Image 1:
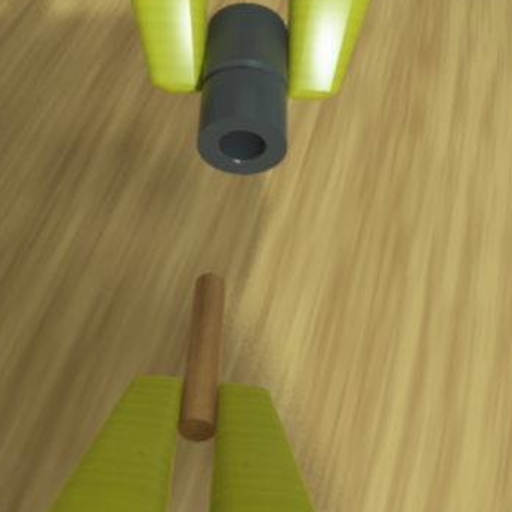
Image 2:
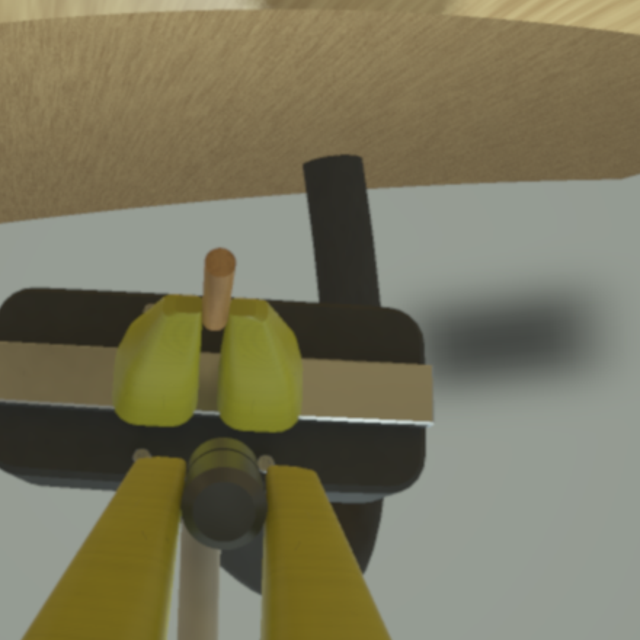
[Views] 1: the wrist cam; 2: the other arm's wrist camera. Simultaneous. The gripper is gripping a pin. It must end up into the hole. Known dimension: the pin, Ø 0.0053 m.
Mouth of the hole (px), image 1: (242, 146)
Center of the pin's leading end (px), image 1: (210, 285)
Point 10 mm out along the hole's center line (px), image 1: (238, 209)
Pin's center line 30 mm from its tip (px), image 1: (196, 427)
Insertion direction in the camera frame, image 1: [0.09, -0.86, 0.50]
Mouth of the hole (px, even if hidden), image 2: (223, 473)
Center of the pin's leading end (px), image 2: (220, 262)
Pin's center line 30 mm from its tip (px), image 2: (214, 317)
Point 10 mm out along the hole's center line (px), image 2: (222, 460)
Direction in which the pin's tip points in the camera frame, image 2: [0.05, -0.24, -0.97]
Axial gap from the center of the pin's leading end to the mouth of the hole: 1.4 mm
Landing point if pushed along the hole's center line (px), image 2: (220, 261)
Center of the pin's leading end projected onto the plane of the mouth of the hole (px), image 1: (211, 278)

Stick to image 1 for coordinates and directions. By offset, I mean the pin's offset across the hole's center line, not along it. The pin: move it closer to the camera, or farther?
Closer

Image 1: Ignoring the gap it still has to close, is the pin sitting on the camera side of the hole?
No

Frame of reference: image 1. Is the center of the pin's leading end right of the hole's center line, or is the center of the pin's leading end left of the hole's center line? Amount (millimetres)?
Left, 3.3 mm

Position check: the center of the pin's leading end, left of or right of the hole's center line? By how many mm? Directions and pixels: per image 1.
Left, 3.3 mm

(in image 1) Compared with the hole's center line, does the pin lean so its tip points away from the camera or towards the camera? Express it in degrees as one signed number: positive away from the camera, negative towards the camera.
+19

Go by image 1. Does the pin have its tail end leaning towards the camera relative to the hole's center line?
Yes
